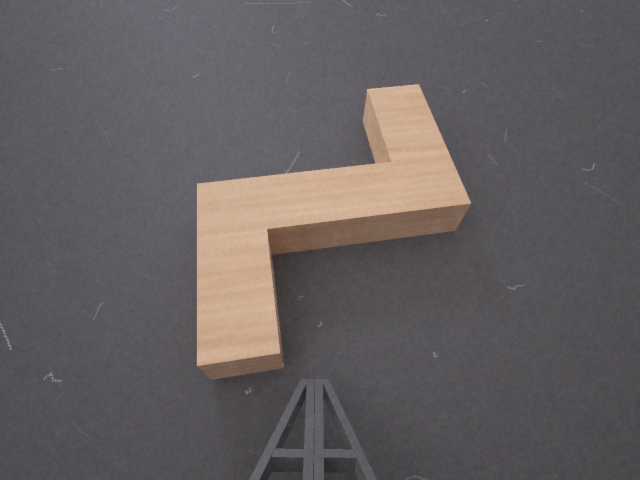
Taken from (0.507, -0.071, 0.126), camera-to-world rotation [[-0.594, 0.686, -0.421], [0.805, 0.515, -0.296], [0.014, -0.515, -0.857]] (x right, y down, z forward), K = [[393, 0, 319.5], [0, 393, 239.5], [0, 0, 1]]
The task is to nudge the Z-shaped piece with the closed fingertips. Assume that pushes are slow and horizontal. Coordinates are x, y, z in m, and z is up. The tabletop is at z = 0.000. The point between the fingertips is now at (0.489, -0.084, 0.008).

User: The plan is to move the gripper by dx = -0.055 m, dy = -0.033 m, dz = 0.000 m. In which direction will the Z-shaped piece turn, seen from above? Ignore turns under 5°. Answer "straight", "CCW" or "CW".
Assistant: straight

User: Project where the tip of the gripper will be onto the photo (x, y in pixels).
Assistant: (331, 206)

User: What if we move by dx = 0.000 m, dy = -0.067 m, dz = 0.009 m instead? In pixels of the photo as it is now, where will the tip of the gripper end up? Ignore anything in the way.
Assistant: (145, 247)
